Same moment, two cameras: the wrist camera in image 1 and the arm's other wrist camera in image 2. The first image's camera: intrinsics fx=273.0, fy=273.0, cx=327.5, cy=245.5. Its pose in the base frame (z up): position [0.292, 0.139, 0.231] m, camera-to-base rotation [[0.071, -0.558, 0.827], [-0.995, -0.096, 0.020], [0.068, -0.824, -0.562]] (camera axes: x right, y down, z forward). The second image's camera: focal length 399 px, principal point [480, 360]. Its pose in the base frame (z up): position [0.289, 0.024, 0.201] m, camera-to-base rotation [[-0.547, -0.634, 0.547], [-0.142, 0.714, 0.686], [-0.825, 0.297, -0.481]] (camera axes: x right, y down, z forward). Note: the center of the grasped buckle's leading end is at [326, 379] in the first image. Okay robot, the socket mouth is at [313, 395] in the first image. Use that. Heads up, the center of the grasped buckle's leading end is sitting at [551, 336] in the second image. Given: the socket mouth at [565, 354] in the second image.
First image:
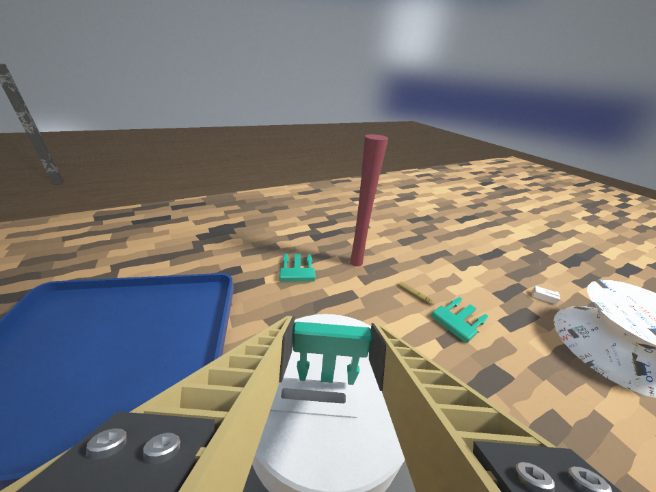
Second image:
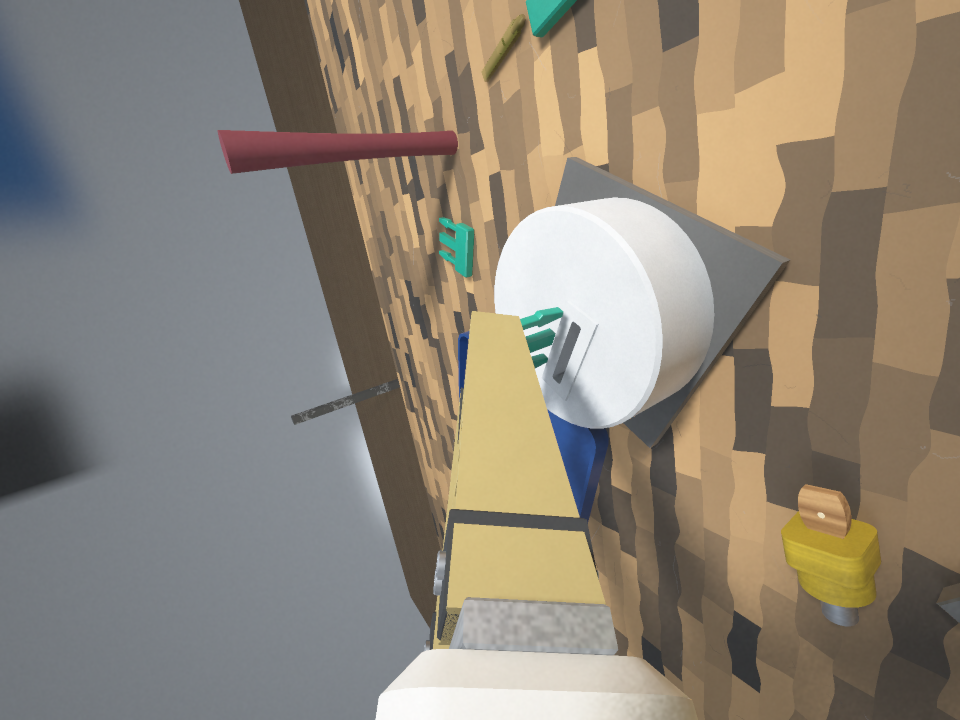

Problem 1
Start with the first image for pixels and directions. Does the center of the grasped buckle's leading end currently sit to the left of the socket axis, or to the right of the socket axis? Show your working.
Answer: Leading end at [326, 379], socket at [313, 395]
Gap along the axis ≈ 4.2 mm
Pushed straight in, it lands at [326, 383]
Its miss has a component of 11.5 px to the right
Scale that way ≈ 1.79 px/mm
Offset = 11.5 / 1.79 = 6.4 mm
Answer: right

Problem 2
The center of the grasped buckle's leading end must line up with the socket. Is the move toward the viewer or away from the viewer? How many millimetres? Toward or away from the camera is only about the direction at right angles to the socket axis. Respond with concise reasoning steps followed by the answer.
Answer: The first image: leading end at [326, 379], socket at [313, 395]
The second image: leading end at [551, 336], socket at [565, 354]
Let g be the gap along the axis, d the offset away from the first image's camera, and s the offset to the right in the first image
s ≈ 6.4 mm
In the first image it looks 8.6 mm out along the axis: 0.45 g + 0.89 d - 0.04 s = 8.6
In the second image it looks 2.6 mm out along the axis: 0.76 g + 0.36 d - 0.54 s = 2.6
Solving: g = 4.3 mm, d = 7.8 mm
Answer: toward, 7.8 mm

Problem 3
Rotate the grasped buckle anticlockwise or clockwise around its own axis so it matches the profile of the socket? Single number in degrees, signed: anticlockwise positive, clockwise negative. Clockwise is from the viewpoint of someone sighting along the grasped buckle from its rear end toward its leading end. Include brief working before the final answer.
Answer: Across its leading end, its midline runs from [299, 376] to [353, 381]
Matched to the socket, that would run from [299, 376] to [353, 381]
So it's rolled about 0°
Answer: 0
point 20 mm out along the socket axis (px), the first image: [315, 375]
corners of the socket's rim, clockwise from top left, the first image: [282, 387], [345, 393], [345, 403], [280, 398]
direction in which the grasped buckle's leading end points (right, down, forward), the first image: [-0.07, 0.82, 0.56]
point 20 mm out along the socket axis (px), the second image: [532, 367]
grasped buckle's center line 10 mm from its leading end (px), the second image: [535, 342]
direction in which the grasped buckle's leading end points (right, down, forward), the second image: [0.82, -0.30, 0.48]
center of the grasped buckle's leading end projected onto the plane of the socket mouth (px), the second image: [558, 333]
